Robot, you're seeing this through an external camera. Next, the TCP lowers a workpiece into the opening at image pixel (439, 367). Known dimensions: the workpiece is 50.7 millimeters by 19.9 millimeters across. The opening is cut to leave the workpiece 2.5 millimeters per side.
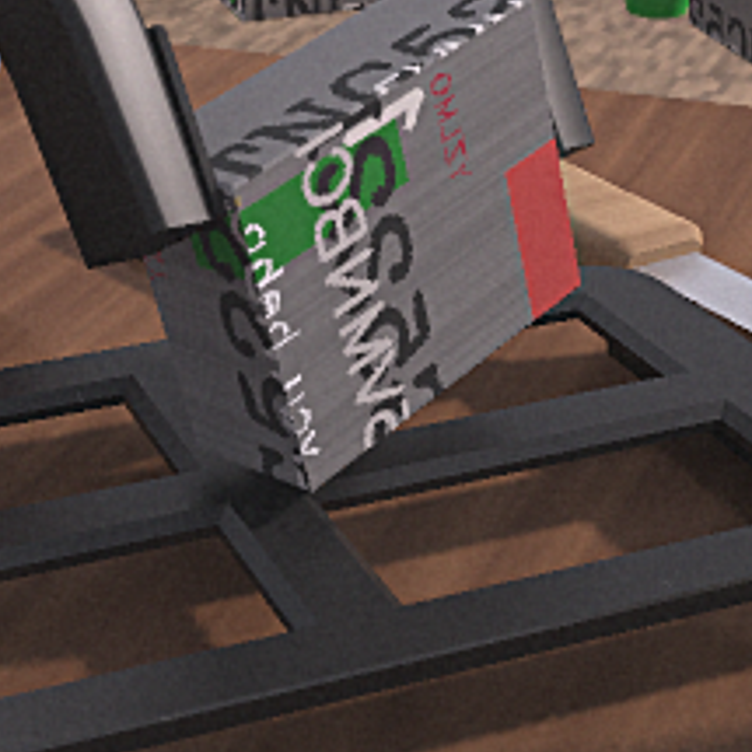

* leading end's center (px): (394, 366)
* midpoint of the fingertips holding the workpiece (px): (361, 200)
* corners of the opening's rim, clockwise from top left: (212, 366), (578, 298), (668, 368), (279, 445)
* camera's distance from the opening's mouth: 28.0 cm
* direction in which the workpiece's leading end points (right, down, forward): [0.23, 0.86, 0.46]
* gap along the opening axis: 8 mm
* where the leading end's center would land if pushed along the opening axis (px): (394, 423)
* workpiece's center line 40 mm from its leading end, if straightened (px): (395, 60)
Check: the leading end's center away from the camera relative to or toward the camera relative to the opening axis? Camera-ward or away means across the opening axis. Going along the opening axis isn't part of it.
toward
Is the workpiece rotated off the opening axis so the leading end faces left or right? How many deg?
right, 11.1°
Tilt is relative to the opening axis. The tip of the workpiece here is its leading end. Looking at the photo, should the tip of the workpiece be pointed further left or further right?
It should be pointed further left.
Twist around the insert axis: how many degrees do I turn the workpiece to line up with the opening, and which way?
23.1°, clockwise
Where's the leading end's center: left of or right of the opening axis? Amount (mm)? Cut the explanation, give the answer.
left, 6 mm
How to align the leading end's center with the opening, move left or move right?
right
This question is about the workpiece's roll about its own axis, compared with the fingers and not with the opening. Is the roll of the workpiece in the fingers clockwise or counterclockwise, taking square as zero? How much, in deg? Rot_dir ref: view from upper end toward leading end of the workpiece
clockwise, 1.3°
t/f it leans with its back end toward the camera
true
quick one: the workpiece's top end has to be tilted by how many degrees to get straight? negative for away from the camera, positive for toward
-5.8°
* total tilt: 12.5°
